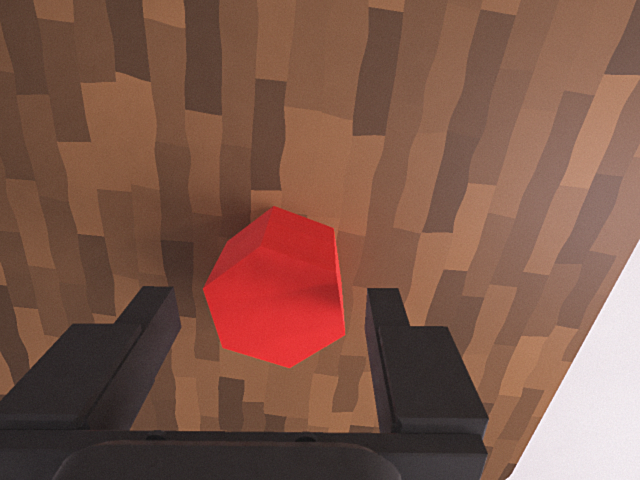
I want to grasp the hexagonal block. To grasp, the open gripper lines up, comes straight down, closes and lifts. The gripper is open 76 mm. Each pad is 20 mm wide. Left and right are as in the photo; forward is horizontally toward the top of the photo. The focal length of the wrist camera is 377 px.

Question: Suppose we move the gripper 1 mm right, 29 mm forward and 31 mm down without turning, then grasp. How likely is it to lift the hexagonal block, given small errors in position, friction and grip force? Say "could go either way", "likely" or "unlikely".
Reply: unlikely
